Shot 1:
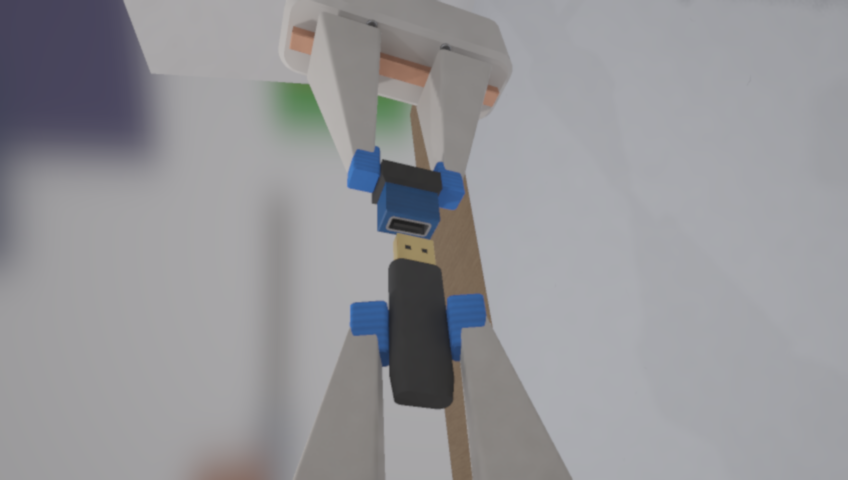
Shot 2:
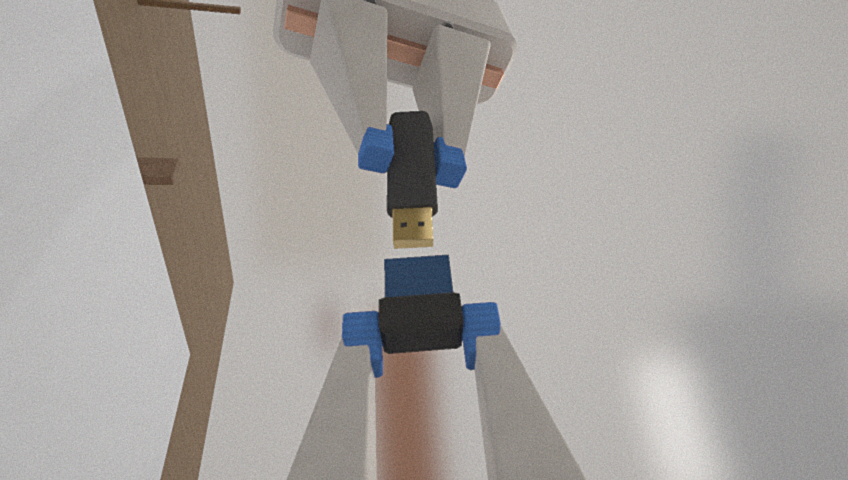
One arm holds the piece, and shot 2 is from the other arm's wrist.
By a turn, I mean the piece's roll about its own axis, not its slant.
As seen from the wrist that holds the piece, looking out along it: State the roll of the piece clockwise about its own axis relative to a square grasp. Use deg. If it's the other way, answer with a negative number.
22
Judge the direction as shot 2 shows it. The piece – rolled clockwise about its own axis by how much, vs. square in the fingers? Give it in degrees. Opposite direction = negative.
-22
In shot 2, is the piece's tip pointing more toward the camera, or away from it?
Toward
